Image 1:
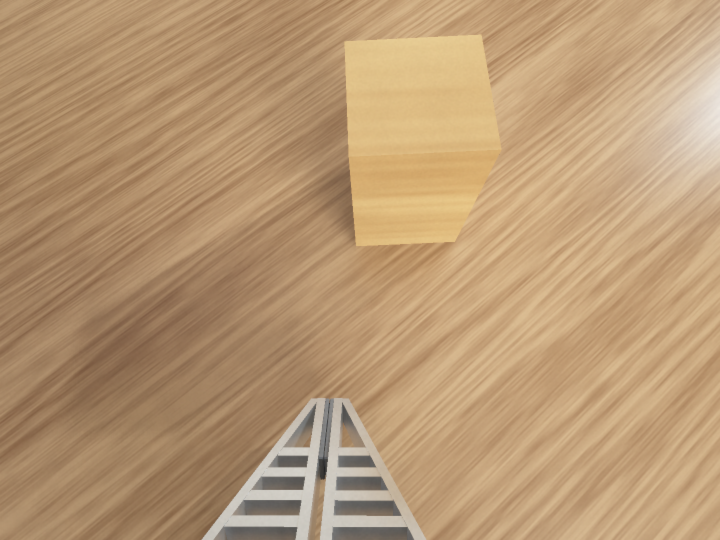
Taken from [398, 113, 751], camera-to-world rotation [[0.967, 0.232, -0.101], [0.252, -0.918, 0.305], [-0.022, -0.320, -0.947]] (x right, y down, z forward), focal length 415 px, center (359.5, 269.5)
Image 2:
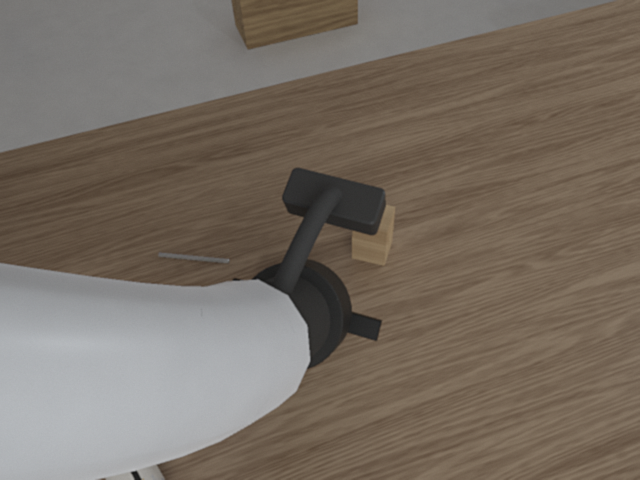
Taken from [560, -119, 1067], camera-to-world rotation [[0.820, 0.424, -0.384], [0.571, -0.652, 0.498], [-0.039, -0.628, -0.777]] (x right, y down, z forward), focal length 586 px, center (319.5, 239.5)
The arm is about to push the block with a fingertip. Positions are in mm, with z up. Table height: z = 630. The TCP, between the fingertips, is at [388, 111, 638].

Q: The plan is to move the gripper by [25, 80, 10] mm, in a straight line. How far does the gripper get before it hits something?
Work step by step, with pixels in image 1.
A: Path of the gripper's tip: [330, 408] to [485, 148]
Height above the table: 8 mm to 18 mm
After 55 mm, a finger hits the block at [420, 219].
Answer: About 55 mm

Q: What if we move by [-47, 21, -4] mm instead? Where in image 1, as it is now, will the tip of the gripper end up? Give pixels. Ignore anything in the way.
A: [197, 291]

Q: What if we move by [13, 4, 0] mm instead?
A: [383, 405]
